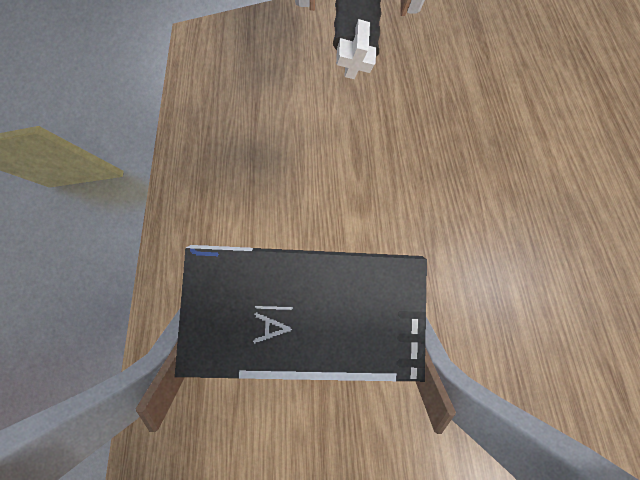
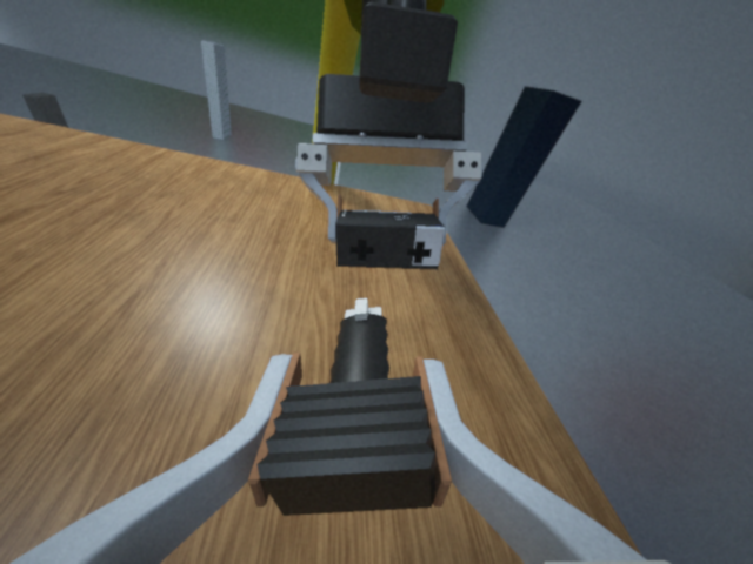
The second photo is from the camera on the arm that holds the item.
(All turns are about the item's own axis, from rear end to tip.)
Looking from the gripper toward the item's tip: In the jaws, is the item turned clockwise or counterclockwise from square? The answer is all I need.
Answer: Counterclockwise
